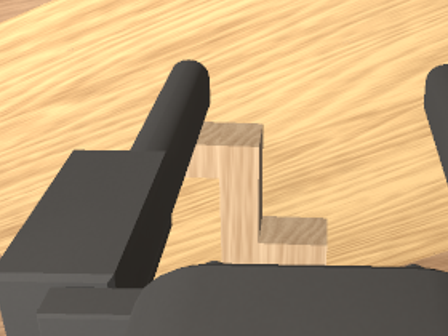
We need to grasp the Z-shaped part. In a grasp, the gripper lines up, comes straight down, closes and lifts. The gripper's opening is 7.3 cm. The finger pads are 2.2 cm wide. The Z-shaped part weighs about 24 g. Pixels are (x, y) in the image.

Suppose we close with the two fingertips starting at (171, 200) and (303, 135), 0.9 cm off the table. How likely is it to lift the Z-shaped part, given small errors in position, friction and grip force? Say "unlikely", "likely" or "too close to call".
too close to call
